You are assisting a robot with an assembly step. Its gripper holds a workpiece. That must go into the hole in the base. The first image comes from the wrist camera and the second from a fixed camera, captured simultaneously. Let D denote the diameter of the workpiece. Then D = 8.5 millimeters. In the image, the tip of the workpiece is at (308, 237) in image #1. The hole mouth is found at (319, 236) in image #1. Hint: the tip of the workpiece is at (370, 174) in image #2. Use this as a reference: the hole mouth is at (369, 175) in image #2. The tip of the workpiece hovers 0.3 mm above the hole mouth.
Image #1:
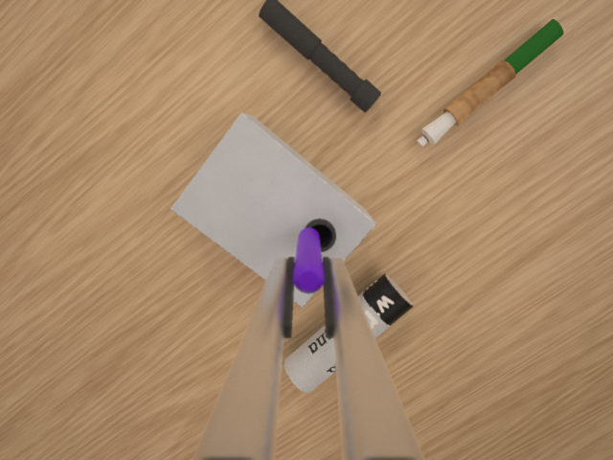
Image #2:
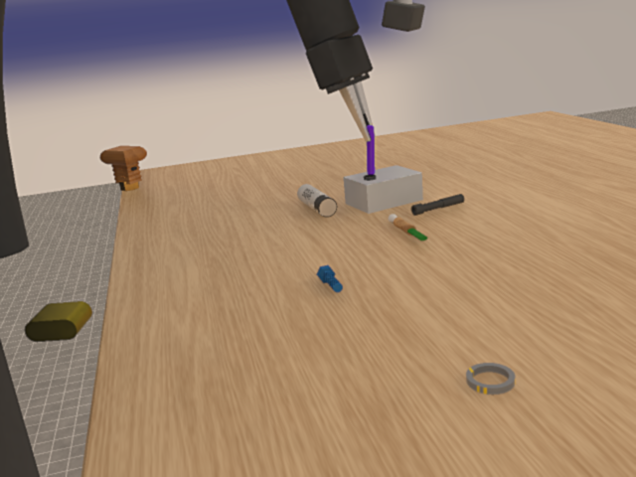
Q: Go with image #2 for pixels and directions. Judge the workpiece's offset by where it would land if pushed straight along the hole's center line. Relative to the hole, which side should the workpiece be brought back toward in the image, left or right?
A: Left
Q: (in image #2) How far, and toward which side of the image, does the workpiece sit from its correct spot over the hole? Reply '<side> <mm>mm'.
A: right 1.5mm
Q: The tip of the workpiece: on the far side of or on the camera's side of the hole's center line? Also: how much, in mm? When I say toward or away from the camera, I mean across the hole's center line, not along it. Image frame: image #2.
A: far side, 4.2 mm
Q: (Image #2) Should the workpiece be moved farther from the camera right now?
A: No
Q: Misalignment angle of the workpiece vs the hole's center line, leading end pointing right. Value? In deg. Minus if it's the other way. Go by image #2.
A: -3
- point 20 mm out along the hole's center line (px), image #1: (321, 252)
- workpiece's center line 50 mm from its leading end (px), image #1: (308, 277)
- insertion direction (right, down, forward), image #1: [0.00, -0.25, 0.97]
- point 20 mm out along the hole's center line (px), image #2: (368, 157)
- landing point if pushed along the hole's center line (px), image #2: (371, 174)
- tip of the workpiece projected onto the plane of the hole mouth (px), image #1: (308, 237)
